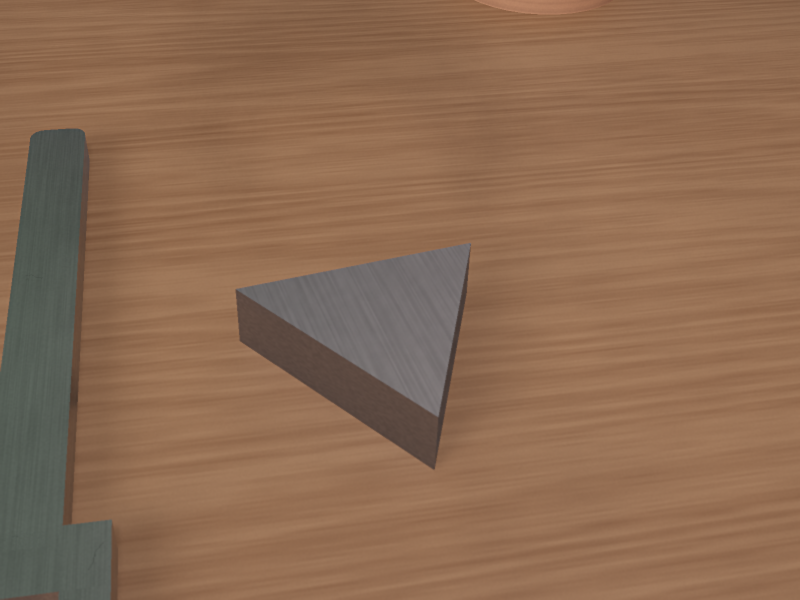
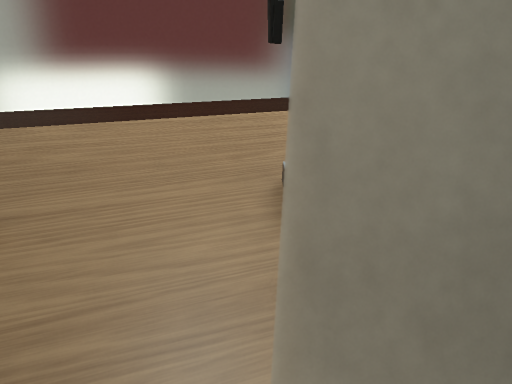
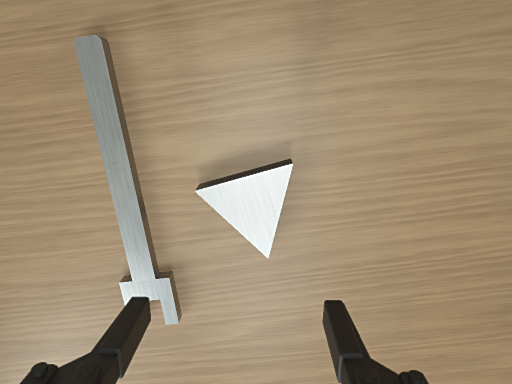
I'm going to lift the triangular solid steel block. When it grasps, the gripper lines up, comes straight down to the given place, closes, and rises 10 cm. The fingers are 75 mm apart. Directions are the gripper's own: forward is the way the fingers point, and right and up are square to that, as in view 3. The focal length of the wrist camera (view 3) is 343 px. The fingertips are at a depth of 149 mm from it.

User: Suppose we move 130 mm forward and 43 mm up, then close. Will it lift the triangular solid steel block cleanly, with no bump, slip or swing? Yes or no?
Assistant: No
